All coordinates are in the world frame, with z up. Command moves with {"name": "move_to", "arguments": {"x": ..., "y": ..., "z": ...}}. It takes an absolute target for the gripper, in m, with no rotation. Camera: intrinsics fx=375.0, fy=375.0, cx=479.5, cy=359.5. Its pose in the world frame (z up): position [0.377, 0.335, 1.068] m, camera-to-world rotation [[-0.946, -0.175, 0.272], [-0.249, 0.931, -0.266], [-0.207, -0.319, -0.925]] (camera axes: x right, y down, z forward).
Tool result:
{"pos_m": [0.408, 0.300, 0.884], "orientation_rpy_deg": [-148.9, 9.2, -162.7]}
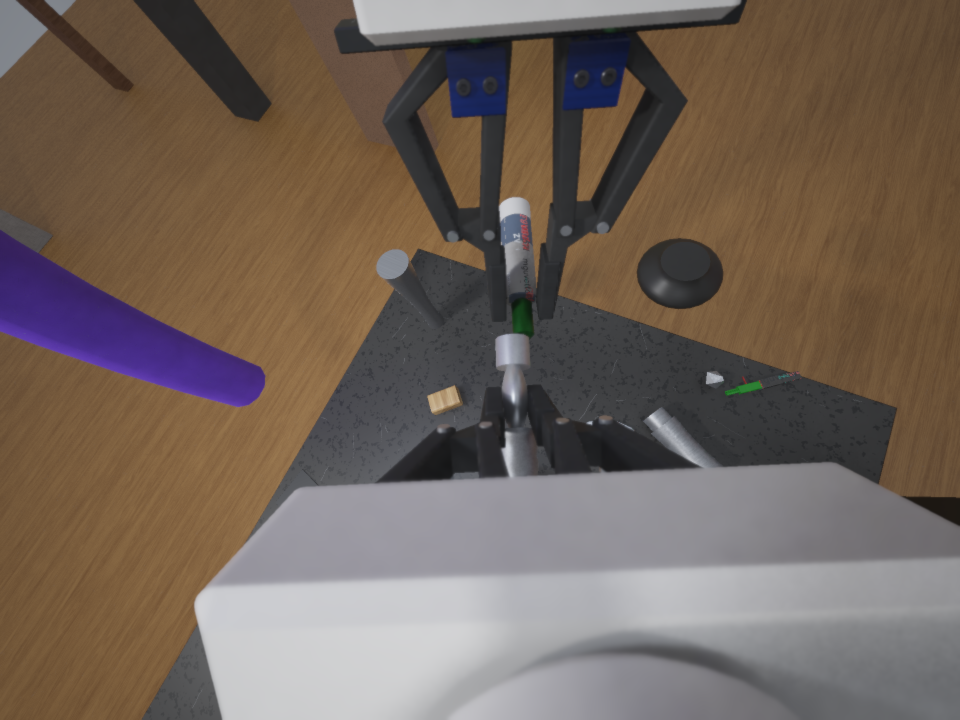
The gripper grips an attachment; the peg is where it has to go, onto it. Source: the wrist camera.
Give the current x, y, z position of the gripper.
[0.408, 0.300, 0.884]

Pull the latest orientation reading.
[-148.9, 9.2, -162.7]
